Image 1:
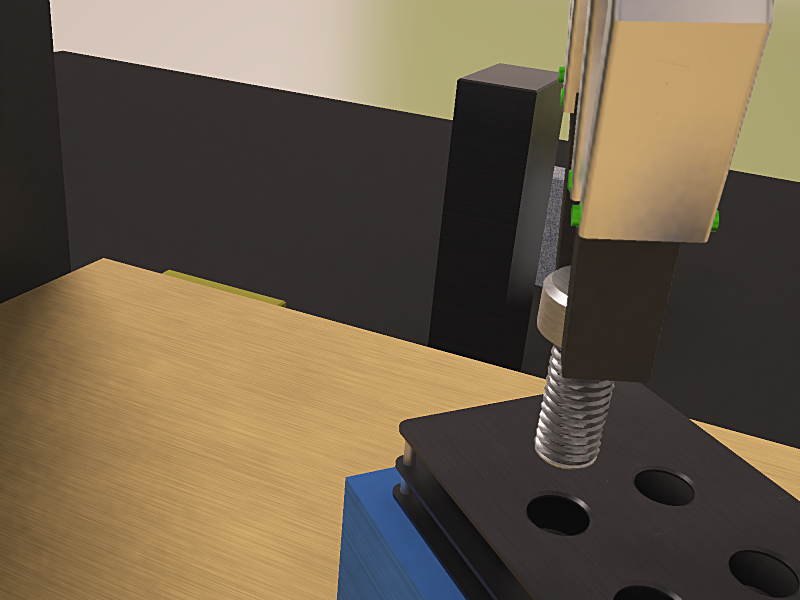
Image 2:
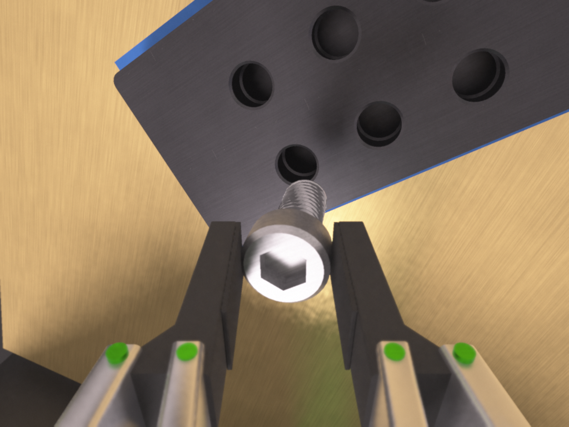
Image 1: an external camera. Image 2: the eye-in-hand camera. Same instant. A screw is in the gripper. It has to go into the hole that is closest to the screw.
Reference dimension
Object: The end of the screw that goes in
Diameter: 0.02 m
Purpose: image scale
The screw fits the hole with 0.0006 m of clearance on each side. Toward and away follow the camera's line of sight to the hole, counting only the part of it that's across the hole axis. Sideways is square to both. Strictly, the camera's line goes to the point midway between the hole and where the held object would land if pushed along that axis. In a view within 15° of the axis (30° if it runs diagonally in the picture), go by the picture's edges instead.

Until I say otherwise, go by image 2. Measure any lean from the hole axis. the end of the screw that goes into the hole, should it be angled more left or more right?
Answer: right
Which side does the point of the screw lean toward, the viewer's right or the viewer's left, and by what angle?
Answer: The viewer's left, 3°
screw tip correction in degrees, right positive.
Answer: 3
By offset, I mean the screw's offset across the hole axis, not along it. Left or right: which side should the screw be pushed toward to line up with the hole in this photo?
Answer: left
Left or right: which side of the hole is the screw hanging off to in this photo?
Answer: right
